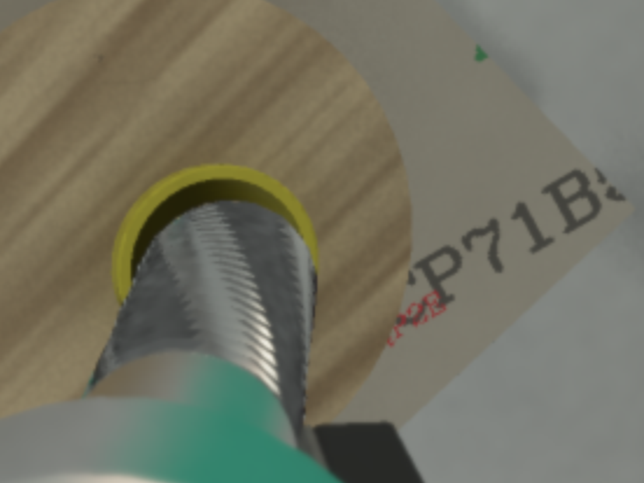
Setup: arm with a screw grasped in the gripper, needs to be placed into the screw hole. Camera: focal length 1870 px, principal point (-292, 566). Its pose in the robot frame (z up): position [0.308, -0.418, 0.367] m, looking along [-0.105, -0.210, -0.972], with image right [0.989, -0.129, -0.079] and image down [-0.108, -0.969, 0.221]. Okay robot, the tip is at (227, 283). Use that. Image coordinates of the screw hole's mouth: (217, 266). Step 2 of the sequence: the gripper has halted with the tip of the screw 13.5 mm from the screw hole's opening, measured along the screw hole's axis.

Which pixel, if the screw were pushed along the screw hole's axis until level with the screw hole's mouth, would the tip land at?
(206, 275)

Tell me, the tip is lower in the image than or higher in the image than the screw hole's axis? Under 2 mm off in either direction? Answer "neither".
neither

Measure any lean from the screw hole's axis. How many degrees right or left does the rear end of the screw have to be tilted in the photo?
13° right.

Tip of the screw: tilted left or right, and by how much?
Right by 13°

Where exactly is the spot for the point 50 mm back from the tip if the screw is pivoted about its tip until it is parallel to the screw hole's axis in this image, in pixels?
(334, 324)

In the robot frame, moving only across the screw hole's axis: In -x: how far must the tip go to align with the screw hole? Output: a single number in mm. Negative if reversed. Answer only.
-1

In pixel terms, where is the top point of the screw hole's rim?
(223, 178)

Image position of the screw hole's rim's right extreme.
(305, 266)

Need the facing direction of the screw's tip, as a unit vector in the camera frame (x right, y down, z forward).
[0.31, -0.37, 0.88]

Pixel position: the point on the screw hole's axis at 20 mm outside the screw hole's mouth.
(251, 277)

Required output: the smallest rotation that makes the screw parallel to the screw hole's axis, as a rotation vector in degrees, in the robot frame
[-8, 15, 0]

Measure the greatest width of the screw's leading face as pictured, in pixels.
163 px

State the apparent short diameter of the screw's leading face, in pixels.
153 px

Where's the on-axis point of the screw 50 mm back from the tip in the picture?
(191, 414)

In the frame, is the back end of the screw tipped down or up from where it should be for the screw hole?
down

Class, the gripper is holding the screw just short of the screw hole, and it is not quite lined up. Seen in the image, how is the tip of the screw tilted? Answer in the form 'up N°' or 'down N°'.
up 10°

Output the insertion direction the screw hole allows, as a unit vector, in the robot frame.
[0.00, 0.00, -1.00]
